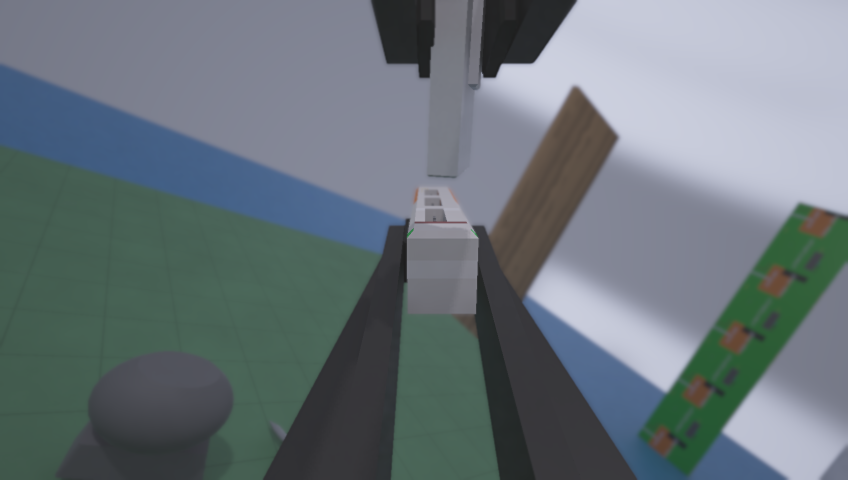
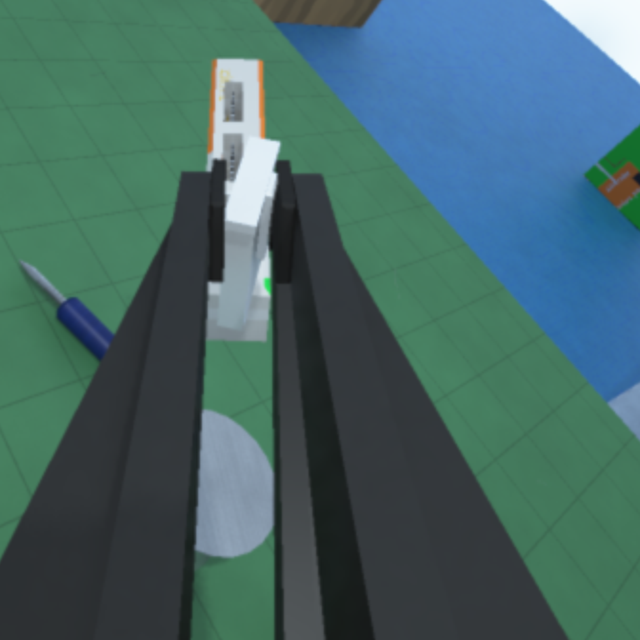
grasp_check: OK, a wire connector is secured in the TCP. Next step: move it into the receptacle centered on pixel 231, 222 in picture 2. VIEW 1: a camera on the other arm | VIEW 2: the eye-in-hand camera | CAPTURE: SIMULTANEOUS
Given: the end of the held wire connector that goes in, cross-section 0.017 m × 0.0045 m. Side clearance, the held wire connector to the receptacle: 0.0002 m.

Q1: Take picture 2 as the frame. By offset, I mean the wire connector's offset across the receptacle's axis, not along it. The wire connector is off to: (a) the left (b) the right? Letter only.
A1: b
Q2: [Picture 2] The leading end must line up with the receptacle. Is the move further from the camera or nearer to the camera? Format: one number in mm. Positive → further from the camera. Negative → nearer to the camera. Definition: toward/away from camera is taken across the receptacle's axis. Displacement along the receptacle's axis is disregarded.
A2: 28
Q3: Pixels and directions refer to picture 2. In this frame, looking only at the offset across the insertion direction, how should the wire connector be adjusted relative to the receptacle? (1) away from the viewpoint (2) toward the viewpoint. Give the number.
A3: 1
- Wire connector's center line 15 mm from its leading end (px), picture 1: [456, 73]
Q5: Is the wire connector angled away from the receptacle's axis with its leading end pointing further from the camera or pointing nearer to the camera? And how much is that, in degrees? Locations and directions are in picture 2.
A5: Further, 2°
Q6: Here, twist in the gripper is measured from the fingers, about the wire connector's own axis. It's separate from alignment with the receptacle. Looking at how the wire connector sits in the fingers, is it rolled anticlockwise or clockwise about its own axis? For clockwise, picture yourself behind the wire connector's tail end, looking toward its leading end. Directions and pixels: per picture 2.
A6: Clockwise
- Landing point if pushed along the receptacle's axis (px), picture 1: [449, 244]
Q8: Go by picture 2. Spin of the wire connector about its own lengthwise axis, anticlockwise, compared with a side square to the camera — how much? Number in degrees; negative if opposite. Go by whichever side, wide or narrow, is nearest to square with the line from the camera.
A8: -8
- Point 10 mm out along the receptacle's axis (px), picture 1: [435, 173]
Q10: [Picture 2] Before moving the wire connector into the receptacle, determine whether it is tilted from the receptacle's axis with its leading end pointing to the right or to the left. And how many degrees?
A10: Left, 2°
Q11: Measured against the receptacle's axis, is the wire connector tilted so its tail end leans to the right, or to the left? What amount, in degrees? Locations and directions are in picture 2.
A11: Right, 2°
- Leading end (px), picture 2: [240, 290]
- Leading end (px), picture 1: [450, 172]
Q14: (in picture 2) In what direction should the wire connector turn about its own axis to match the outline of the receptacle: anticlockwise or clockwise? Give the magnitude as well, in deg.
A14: Anticlockwise, 13°
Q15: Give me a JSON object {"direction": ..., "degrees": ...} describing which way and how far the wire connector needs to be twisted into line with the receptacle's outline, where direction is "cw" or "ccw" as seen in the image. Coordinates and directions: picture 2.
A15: {"direction": "ccw", "degrees": 13}
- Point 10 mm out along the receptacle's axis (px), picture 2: [232, 190]
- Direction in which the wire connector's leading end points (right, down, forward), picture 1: [-0.04, 0.96, 0.28]
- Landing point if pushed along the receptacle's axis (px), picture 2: [238, 329]
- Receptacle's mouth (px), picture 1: [434, 214]
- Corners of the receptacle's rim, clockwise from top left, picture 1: [424, 208], [443, 208], [447, 221], [424, 221]
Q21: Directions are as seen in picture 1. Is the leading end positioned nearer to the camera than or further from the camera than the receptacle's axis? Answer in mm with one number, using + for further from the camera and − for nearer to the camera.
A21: -28
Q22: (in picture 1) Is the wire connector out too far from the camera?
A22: No
